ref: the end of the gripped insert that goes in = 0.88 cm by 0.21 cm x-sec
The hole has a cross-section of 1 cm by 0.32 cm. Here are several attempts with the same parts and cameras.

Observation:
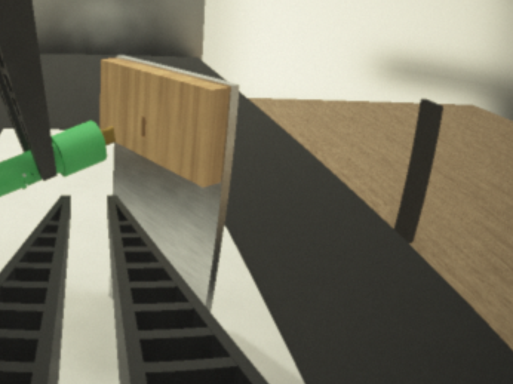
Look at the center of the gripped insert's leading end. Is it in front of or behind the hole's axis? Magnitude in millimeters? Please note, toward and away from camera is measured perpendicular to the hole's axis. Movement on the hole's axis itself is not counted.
Behind, 5 mm
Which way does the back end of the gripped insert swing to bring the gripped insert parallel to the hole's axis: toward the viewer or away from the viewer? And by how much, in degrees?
Toward, 9°

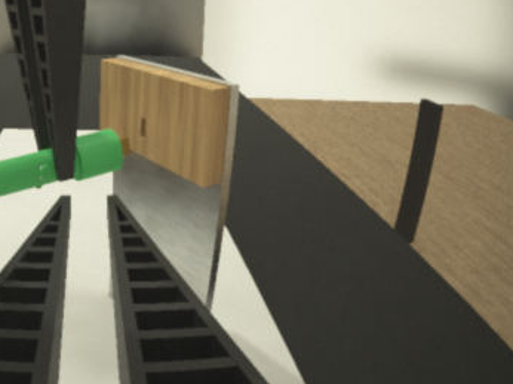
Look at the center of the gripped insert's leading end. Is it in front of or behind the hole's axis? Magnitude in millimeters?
Behind, 4 mm
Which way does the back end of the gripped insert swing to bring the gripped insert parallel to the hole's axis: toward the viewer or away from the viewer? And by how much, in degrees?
Toward, 3°

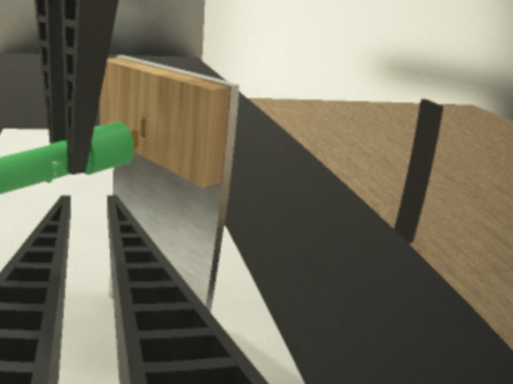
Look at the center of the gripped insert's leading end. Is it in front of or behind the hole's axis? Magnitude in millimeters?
In front, 1 mm
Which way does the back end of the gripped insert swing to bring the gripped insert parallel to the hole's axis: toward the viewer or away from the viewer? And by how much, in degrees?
Away, 2°

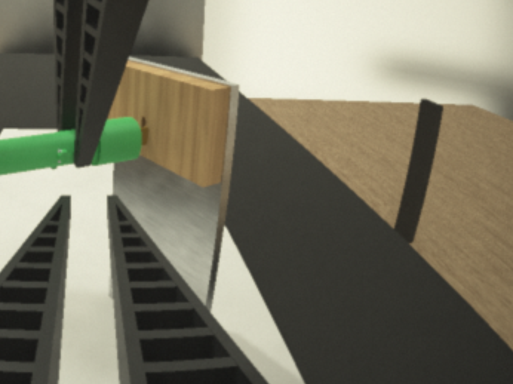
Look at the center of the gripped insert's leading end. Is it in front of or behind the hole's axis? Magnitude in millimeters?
In front, 3 mm
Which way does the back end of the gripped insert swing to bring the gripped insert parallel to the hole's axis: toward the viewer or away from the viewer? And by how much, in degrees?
Toward, 2°

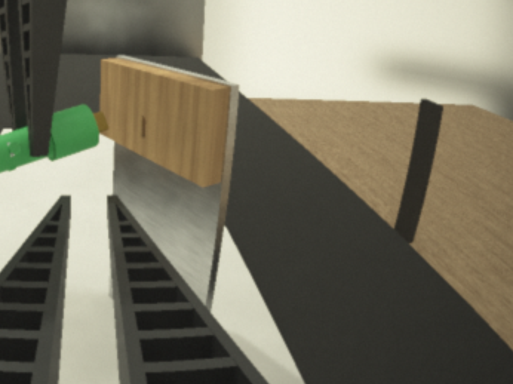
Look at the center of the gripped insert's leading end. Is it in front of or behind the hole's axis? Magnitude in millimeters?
In front, 1 mm
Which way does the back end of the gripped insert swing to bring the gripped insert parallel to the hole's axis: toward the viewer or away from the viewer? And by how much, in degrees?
Toward, 3°

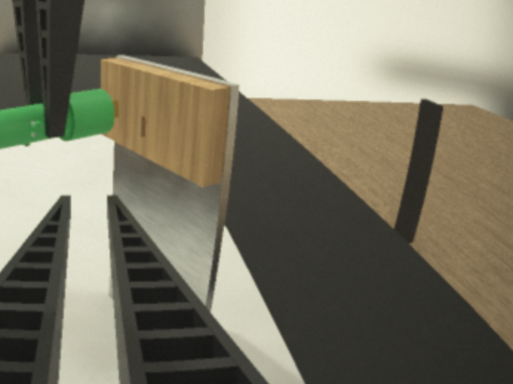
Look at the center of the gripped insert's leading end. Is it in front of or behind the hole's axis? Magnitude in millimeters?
In front, 3 mm
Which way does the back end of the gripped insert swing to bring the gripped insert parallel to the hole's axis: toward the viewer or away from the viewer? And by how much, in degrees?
Away, 7°
